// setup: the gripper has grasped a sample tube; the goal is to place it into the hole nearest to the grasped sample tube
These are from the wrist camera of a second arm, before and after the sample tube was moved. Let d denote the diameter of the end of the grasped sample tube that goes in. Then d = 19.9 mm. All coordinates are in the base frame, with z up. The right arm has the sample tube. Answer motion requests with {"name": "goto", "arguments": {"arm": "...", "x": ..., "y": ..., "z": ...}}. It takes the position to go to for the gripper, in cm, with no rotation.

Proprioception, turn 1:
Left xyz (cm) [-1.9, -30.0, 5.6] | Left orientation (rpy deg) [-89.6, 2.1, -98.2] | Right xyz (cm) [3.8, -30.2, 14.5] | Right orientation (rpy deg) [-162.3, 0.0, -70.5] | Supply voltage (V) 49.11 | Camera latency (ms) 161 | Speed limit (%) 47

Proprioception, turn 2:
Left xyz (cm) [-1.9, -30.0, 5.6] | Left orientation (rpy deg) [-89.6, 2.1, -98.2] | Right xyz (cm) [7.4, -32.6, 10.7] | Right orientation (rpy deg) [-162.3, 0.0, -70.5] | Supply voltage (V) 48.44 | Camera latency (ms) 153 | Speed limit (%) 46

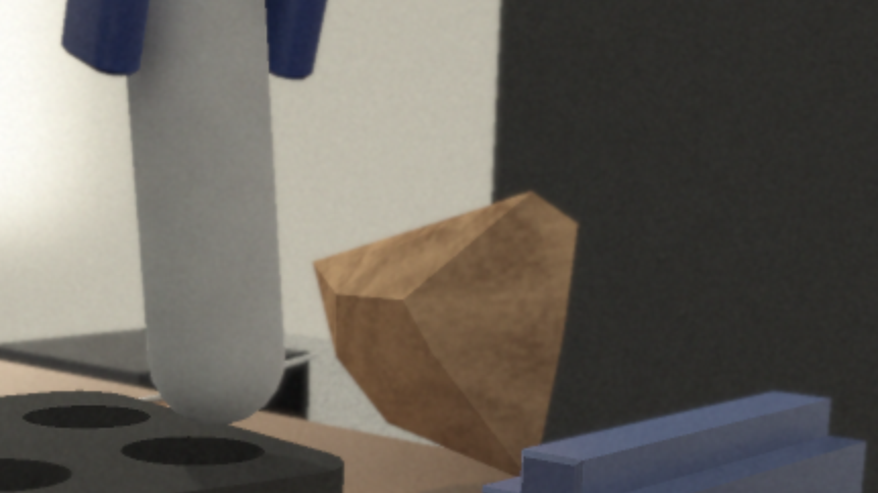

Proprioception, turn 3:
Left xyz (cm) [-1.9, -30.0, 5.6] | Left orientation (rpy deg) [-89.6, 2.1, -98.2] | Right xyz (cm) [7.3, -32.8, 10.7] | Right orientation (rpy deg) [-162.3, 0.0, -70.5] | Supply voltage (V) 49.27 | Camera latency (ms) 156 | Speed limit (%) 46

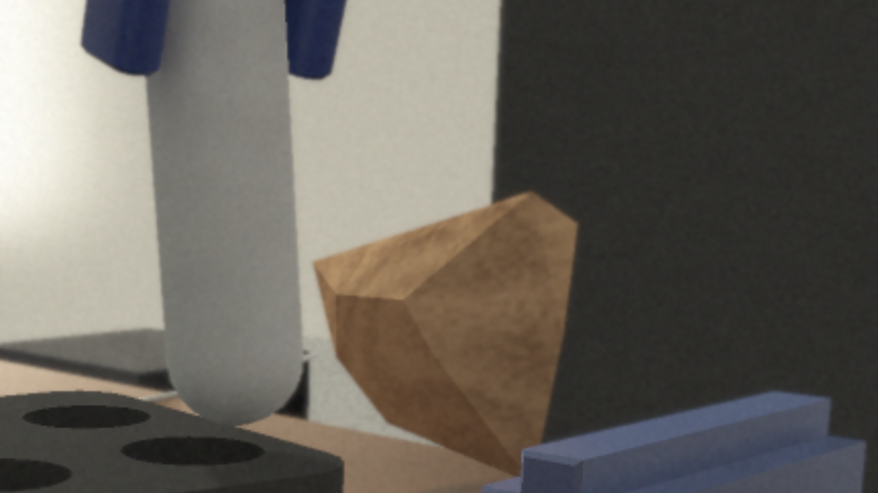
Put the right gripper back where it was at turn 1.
{"name": "goto", "arguments": {"arm": "right", "x": 3.8, "y": -30.2, "z": 14.5}}
